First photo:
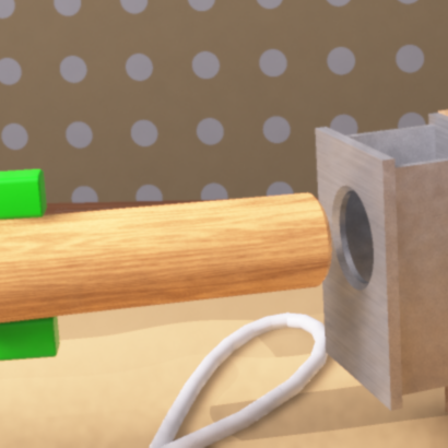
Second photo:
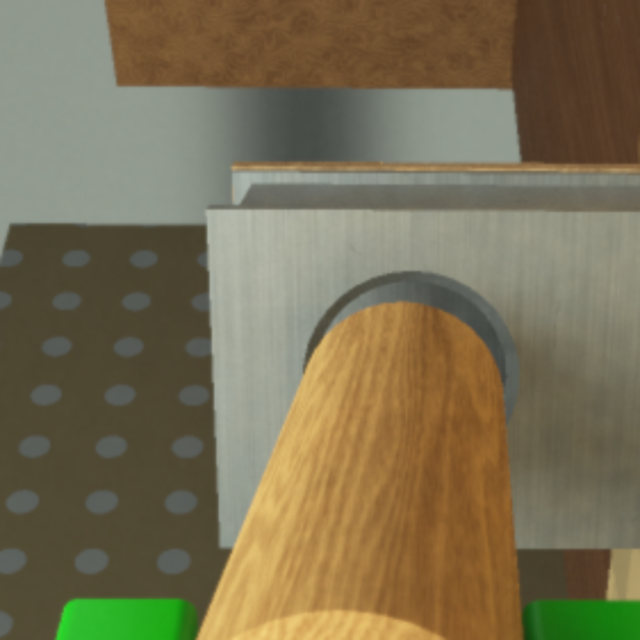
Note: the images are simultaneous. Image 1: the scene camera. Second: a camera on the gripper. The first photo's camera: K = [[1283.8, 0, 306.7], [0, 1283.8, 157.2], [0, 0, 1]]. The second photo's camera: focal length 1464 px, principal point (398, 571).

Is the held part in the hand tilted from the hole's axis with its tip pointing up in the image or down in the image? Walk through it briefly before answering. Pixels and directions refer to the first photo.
Tip at (316, 239)
50 mm back along its center line: (169, 253)
If it were straight, that would be at (169, 262)
The difference has a component of 8.6 px up in the image
At about 3.16 px/mm, that's 8.6 / 3.16 = 2.7 mm
Its rear end leans asin(2.7 / 50) = 3° that way, so its tip points down in the image
So: down

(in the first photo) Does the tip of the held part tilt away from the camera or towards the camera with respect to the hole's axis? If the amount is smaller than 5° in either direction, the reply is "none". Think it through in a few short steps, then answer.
If it were straight, the held part would be seen about 70° from end-on
It's seen about 69° from end-on
Its rear end leans 70 - 69 = 1° towards the camera, so its tip points away from the camera
So: none

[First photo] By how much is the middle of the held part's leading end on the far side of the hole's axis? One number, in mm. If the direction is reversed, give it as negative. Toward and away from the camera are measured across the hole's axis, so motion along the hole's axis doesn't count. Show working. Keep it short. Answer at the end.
The first photo: tip at (316, 239), hole at (352, 237)
The second photo: tip at (402, 398), hole at (411, 379)
Let g be the gap along the axis, d the offset away from the first photo's camera, and s the offset downward in the first photo
s ≈ -1.3 mm
In the first photo it looks 11.7 mm out along the axis: 0.93 g + 0.37 d = 11.7
In the second photo it looks 2.8 mm out along the axis: 0.26 g + 0.94 d - 0.22 s = 2.8
Solving: g = 12.9 mm, d = -0.9 mm
So: -0.9

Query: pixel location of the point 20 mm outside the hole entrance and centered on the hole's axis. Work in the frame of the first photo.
(296, 246)

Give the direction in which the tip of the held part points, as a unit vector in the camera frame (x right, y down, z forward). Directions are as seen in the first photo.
[0.93, -0.07, 0.36]

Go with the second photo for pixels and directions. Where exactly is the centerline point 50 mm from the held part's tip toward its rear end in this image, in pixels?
(386, 509)

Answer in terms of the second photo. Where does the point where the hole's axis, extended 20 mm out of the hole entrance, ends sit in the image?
(413, 414)

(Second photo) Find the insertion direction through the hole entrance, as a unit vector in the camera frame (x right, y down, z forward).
[-0.01, -0.38, 0.92]

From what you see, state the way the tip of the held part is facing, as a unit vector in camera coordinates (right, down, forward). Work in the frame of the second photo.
[0.04, -0.38, 0.92]

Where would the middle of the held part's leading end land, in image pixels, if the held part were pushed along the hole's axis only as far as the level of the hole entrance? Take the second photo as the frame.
(401, 377)

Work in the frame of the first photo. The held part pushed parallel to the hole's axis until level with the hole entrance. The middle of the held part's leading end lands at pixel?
(352, 233)
